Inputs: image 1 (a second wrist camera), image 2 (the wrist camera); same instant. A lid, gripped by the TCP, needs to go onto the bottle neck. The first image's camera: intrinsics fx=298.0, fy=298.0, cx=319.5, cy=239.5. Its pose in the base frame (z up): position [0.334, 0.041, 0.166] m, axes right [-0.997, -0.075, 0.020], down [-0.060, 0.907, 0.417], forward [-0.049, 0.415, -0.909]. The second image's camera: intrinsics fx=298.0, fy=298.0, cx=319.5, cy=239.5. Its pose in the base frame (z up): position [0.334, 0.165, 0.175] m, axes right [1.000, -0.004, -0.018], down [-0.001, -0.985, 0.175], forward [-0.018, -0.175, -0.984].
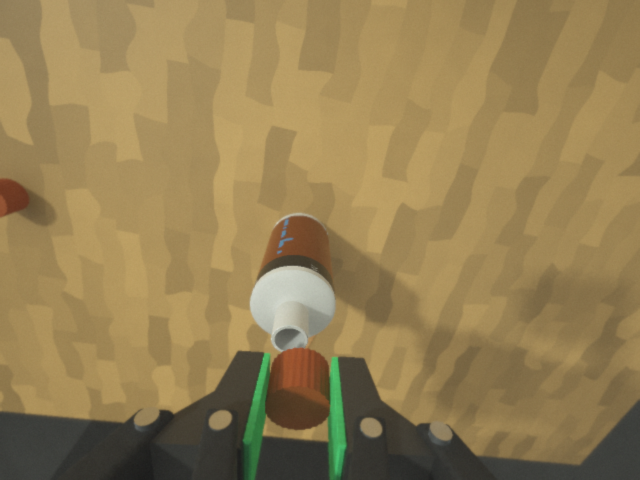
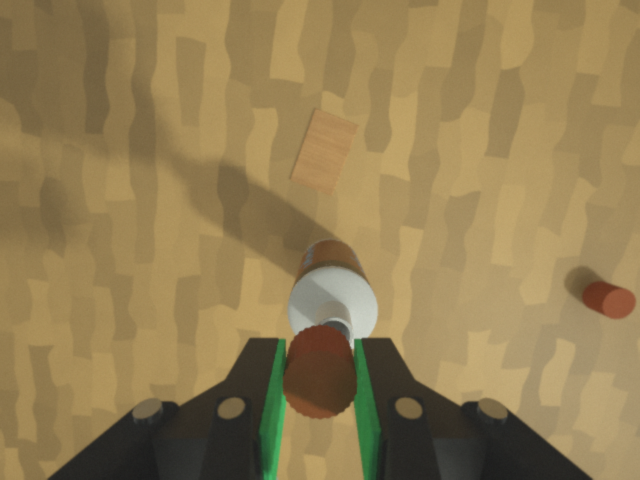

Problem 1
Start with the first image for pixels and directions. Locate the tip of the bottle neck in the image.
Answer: [289, 340]
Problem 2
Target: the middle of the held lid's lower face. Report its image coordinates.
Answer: [300, 369]
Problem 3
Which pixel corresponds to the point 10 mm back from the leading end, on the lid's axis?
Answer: [298, 397]
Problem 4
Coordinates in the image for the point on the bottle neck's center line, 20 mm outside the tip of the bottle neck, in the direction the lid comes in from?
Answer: [284, 389]
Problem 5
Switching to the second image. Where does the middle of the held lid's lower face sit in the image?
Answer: [320, 354]
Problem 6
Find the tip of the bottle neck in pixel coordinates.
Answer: [333, 335]
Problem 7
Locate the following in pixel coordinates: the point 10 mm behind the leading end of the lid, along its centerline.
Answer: [320, 376]
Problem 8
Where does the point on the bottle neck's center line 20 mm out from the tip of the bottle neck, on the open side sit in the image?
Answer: [335, 373]
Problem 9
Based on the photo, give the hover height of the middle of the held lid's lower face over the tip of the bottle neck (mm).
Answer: 12 mm
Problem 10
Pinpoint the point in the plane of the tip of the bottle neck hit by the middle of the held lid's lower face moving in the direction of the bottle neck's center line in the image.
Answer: [320, 334]
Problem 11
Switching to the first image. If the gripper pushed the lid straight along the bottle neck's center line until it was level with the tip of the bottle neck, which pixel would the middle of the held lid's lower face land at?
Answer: [301, 341]
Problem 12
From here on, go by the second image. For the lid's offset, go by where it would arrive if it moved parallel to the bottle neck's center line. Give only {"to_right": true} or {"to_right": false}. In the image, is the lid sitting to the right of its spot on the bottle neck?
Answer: {"to_right": false}
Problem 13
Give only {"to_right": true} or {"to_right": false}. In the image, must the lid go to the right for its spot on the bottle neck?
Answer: {"to_right": true}
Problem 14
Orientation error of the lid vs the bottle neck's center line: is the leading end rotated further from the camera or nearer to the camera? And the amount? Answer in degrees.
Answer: further, 0.5°
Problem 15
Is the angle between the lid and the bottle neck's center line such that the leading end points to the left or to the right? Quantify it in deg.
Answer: left, 1.0°
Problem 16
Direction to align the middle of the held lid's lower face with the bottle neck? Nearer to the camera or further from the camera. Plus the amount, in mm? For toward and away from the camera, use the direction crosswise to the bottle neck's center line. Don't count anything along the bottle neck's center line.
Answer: further, 1 mm
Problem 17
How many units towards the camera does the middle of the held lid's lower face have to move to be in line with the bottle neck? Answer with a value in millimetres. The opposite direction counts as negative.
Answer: -1
